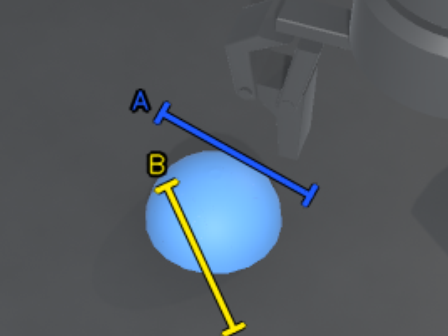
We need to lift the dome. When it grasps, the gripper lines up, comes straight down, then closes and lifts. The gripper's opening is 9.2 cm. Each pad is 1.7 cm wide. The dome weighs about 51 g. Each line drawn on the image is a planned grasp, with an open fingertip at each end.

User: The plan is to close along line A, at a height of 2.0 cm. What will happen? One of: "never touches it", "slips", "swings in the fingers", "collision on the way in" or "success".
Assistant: slips
